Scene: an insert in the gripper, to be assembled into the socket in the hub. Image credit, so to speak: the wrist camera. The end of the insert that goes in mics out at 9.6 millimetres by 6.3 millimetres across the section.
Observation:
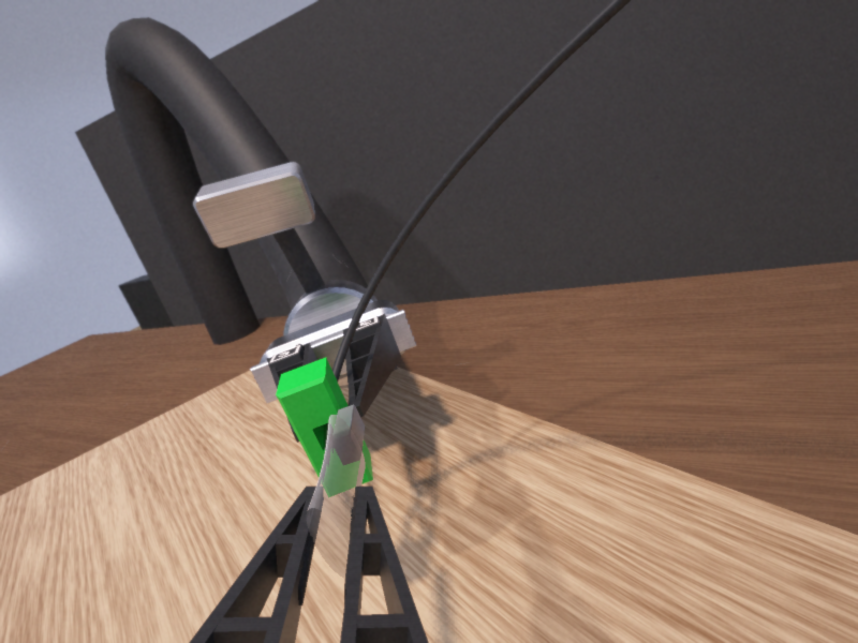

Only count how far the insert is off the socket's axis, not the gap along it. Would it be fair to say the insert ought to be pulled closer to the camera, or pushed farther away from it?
pushed
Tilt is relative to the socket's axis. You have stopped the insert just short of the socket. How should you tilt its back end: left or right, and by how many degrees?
Right, 6°
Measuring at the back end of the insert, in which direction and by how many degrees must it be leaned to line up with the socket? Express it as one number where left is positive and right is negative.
-6°
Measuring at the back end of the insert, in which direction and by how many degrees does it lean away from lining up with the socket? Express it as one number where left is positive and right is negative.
+6°
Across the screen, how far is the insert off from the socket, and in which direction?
8.6 mm to the right
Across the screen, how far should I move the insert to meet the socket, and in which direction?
8.6 mm to the left
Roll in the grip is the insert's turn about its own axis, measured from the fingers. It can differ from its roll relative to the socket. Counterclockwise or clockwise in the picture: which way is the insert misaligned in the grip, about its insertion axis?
counterclockwise
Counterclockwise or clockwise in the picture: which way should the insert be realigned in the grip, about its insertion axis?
clockwise
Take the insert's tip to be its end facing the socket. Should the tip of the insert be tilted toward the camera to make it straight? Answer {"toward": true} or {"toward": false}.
{"toward": false}
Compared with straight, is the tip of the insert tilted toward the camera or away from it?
The tip is tilted 2° toward the camera.
